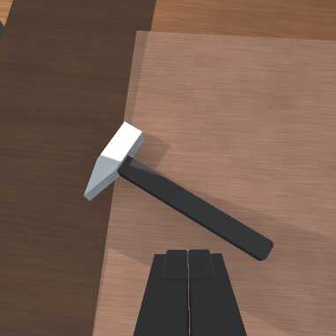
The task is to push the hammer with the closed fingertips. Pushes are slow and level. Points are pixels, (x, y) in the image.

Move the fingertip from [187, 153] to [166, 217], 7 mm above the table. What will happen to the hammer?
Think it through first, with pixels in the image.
In the image, it goes mostly down.
The center of mass is at [124, 162].
The push's line passes right of the center of mass.
Pushing down, right of the center of mass, turns it clockwise.
Answer: It slides, and turns clockwise by about 35° (seen from above).
